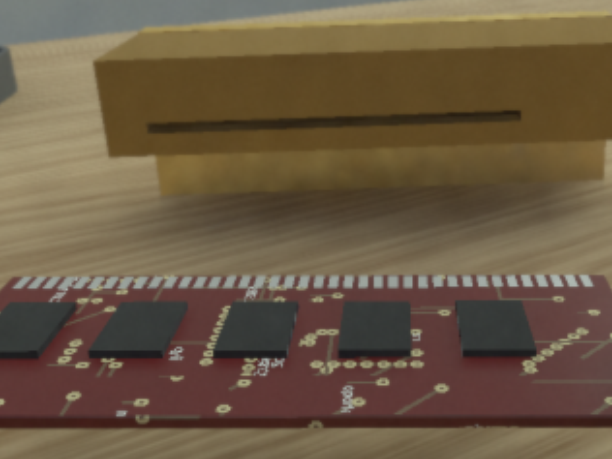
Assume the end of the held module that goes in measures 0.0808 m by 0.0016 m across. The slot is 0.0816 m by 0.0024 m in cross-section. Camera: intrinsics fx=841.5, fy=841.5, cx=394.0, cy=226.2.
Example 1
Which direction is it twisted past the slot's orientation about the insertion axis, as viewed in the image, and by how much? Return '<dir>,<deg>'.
clockwise,2

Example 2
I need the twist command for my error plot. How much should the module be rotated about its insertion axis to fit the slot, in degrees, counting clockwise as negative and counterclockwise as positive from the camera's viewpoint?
2°

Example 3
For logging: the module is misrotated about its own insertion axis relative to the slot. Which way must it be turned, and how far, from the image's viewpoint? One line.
counterclockwise 2 degrees

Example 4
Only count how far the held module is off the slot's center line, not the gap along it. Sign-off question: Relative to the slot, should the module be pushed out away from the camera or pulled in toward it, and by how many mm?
In toward the camera, 2.3 mm

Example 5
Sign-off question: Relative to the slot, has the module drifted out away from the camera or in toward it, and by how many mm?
Out away from the camera, 2.3 mm

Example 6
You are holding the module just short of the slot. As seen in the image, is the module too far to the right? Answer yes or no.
Yes

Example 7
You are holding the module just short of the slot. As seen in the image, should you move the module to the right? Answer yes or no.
No

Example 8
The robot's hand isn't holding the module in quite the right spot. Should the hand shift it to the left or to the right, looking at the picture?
It should shift it to the left.
